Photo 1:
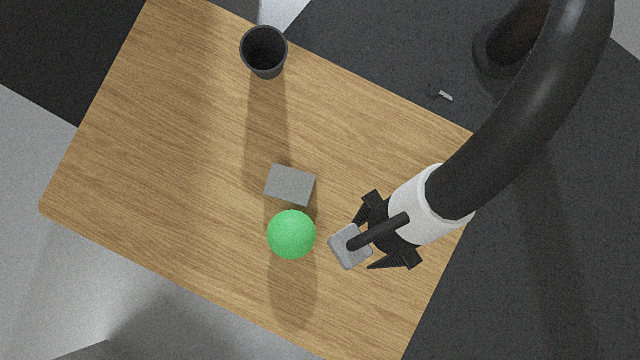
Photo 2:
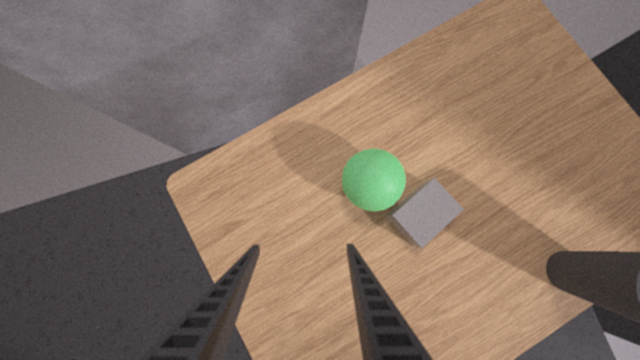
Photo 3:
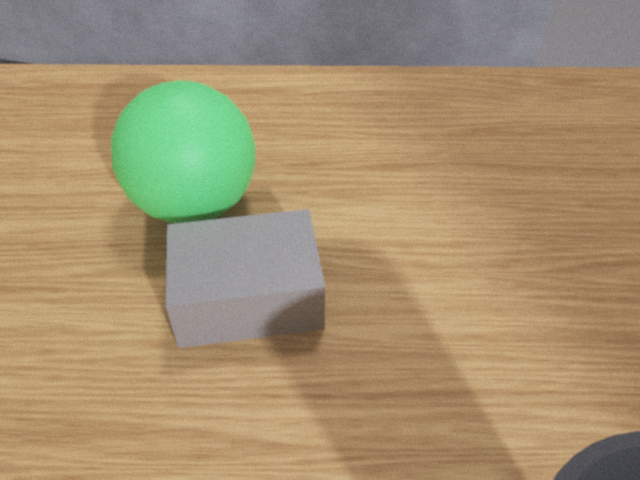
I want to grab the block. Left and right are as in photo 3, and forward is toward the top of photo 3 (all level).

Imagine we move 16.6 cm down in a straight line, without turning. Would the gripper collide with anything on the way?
No.
